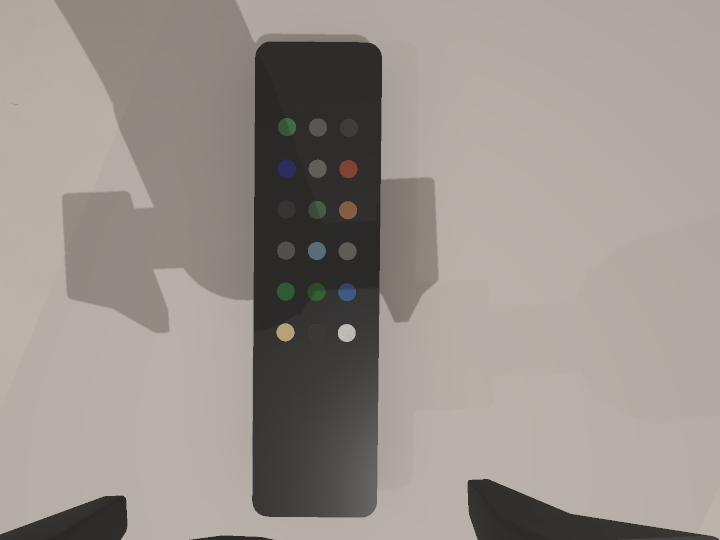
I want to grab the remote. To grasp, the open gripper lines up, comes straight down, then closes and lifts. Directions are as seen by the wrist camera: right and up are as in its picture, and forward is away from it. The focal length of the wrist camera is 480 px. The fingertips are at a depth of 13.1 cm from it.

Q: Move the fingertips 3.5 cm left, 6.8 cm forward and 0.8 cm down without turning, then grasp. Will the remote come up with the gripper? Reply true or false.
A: false

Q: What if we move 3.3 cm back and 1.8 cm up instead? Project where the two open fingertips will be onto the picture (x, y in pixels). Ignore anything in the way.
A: (49, 506) and (503, 485)
